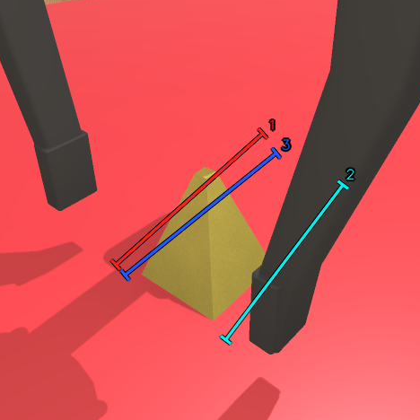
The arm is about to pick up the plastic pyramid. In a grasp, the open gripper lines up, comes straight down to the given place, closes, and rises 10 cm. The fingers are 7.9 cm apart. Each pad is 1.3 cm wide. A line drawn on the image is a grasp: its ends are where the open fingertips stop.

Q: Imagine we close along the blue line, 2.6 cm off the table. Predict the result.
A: It's held firmly, and lifts cleanly.
